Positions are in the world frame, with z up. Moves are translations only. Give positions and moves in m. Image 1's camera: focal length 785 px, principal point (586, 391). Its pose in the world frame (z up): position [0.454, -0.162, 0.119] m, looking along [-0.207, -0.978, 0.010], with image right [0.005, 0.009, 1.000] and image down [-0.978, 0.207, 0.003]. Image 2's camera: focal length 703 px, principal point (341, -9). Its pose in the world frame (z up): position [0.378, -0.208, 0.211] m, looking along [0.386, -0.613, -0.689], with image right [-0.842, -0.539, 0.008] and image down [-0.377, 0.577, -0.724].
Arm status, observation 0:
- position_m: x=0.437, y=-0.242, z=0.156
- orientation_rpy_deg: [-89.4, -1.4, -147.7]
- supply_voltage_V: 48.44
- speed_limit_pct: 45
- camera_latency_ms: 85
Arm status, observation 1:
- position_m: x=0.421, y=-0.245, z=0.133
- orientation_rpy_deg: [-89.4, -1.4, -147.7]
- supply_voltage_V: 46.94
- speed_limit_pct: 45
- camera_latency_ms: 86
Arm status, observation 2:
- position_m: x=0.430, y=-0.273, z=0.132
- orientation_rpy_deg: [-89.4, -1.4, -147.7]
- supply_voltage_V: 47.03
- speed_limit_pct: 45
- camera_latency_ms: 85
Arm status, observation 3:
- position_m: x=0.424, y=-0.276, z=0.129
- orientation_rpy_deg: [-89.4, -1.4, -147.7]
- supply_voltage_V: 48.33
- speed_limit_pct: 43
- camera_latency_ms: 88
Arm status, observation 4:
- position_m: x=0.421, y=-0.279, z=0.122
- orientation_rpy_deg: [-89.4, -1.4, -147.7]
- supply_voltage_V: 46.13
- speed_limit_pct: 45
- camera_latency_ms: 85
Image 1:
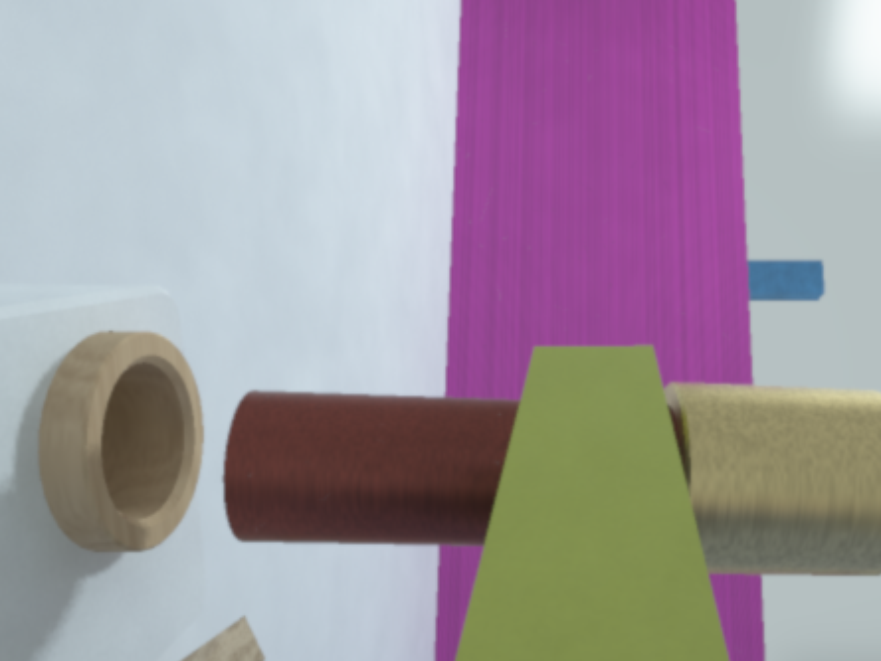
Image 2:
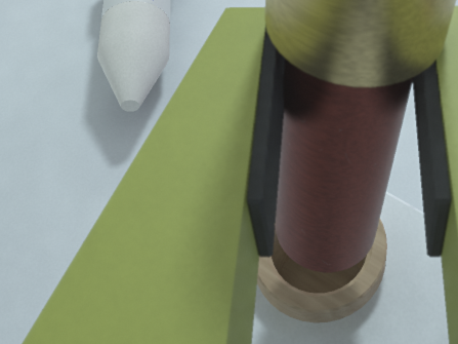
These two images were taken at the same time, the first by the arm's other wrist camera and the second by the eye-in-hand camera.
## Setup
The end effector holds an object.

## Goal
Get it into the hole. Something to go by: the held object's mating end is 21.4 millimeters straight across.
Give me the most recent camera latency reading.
85 ms

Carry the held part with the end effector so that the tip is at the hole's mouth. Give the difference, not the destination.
x=0.003, y=-0.002, z=-0.014

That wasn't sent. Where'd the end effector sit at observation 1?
x=0.421, y=-0.245, z=0.133

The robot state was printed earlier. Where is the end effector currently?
x=0.421, y=-0.279, z=0.122

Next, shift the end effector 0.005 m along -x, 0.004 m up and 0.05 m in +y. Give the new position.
x=0.416, y=-0.229, z=0.126
